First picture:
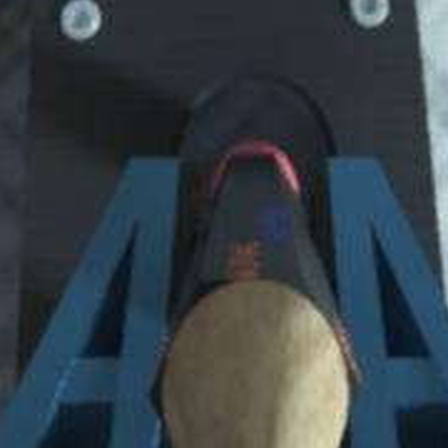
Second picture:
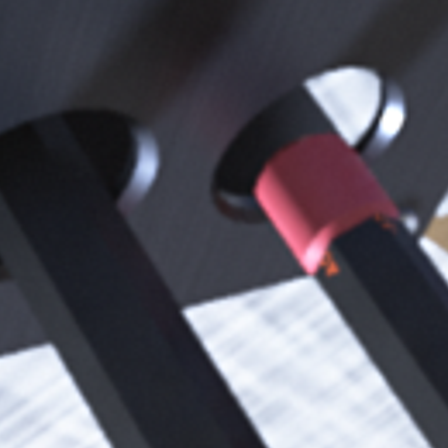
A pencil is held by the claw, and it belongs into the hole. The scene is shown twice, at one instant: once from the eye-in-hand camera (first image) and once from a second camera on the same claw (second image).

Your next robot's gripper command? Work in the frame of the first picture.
It's lined up and straight, so slide it straight in.
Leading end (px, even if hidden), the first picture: (254, 186)
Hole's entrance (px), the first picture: (253, 164)
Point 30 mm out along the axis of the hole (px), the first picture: (254, 195)
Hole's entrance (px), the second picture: (309, 148)
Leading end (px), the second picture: (297, 162)
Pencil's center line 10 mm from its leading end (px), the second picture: (362, 252)
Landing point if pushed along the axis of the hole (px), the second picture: (290, 152)
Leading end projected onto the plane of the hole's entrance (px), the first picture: (254, 185)
